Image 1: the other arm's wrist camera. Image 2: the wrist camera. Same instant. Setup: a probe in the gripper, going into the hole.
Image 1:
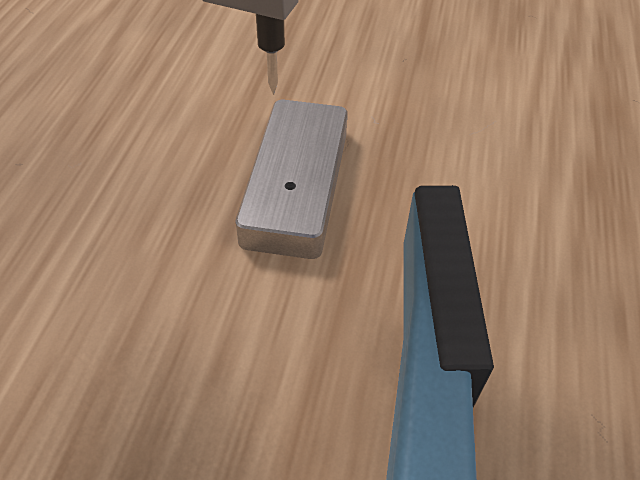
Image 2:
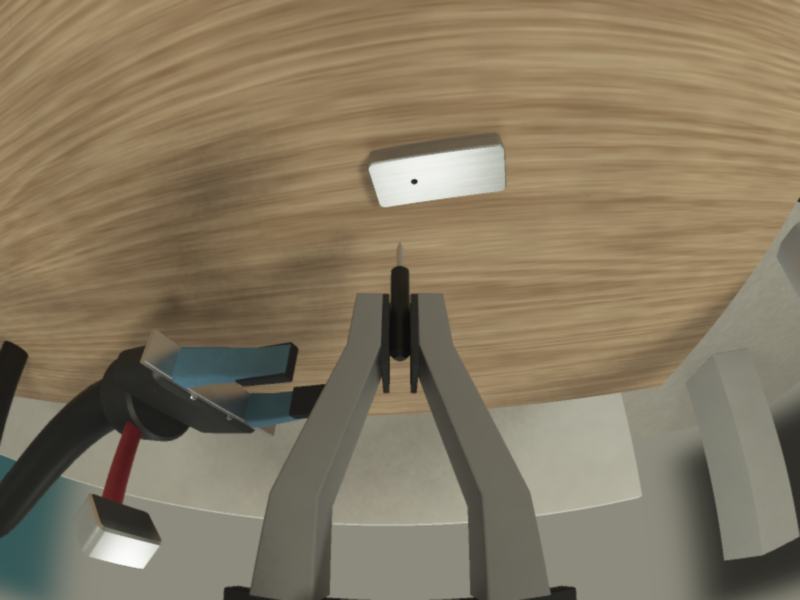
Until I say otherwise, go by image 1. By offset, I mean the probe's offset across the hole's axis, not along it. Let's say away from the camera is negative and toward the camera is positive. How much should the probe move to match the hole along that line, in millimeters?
-5.8 mm
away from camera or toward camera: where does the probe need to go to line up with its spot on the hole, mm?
away from camera, 5.8 mm
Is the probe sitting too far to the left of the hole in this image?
Yes
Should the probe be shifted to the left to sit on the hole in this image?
No
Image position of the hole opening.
(290, 185)
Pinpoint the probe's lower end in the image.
(273, 94)
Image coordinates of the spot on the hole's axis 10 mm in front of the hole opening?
(289, 164)
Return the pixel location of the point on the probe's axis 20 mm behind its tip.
(270, 32)
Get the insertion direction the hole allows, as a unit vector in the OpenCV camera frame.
[-0.02, 0.63, 0.77]
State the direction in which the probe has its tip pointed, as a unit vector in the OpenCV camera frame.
[-0.02, 0.63, 0.77]
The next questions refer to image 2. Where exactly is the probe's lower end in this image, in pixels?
(400, 241)
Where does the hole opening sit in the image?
(414, 181)
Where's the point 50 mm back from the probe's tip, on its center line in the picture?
(399, 347)
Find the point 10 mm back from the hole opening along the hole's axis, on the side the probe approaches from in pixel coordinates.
(414, 194)
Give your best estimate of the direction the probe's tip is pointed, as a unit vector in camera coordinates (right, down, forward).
[0.00, -0.81, 0.59]
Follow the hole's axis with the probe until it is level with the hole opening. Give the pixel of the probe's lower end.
(400, 179)
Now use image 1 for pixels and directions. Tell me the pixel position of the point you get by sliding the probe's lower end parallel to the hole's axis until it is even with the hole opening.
(278, 198)
